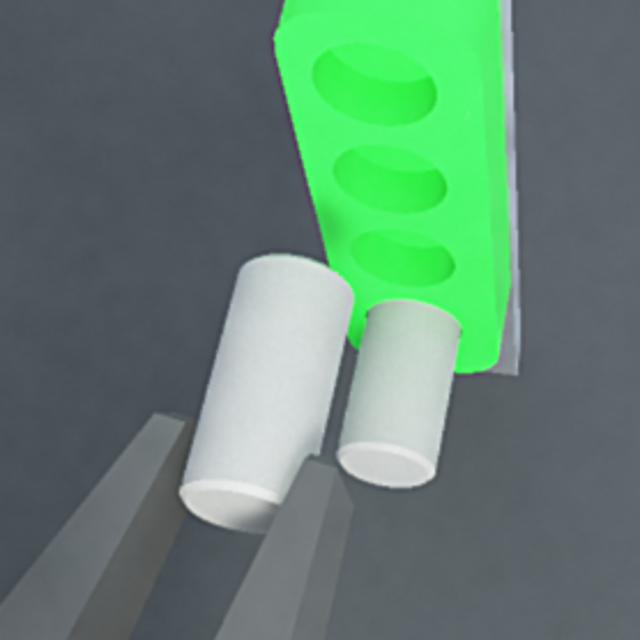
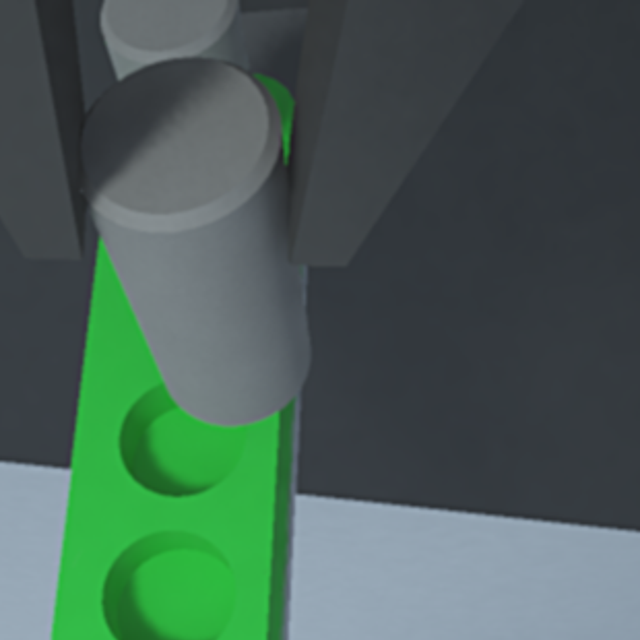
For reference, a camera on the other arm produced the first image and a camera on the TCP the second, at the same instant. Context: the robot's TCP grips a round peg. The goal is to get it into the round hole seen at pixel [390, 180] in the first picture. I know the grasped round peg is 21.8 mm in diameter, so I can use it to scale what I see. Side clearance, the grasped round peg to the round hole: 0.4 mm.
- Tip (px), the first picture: (297, 282)
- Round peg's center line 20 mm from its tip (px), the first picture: (274, 376)
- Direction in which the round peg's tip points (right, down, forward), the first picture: [0.14, -0.88, 0.46]
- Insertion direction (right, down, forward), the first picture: [0.14, -0.88, 0.46]
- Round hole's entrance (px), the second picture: (182, 436)
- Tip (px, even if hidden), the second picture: (236, 362)
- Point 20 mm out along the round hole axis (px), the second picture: (157, 381)
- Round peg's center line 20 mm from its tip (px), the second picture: (215, 284)
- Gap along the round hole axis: 24.8 mm
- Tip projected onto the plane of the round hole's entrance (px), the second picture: (257, 433)
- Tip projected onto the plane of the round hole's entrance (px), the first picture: (324, 174)
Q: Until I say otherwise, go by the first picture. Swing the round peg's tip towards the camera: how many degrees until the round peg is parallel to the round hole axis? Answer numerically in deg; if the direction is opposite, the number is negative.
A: 0
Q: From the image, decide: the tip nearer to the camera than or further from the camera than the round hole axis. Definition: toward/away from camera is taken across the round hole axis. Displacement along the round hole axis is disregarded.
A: Further
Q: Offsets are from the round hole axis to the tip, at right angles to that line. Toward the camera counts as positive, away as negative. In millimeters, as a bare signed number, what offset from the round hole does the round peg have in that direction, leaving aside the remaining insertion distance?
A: -3.6
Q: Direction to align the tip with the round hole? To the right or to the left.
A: Right
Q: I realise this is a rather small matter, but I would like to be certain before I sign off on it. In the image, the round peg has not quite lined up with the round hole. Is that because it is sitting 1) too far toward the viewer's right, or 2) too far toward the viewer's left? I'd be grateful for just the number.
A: 2
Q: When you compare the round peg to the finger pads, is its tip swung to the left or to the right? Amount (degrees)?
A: Left, 11°
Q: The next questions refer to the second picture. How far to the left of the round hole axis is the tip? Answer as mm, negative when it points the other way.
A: -12.2
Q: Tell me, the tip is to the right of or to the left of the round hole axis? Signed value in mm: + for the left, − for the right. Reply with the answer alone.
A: -12.2
